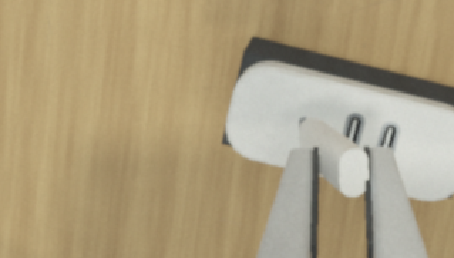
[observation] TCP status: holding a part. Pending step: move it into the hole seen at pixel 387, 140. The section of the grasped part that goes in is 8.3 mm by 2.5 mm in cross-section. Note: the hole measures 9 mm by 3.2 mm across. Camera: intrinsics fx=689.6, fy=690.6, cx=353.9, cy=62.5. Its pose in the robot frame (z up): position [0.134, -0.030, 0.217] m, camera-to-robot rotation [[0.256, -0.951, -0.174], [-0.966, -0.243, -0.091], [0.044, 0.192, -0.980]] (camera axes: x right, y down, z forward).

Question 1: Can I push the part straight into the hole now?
Not yet. Swing the part's tail end 18° left, pivoting on its tip. Twist it 15° clockwise, as seen from its tail end. Move the part 21.9 mm right and 7.7 mm farther from the camera. Then push it straight in.
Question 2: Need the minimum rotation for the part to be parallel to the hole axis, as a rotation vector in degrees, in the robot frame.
[-17, -7, 0]
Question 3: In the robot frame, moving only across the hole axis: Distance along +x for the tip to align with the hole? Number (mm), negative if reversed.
+0.7
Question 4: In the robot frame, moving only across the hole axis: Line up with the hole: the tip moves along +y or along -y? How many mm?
-y, 23.2 mm
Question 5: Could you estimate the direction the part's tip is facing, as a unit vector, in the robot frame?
[-0.12, 0.29, -0.95]
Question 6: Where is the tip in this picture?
(303, 132)
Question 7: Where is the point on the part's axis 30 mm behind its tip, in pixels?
(343, 164)
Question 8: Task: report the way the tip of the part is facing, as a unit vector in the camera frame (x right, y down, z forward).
[-0.36, -0.14, 0.92]
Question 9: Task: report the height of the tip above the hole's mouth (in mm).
8.4 mm
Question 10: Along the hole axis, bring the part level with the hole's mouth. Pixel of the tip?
(304, 123)
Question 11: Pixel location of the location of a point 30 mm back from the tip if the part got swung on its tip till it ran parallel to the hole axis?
(299, 172)
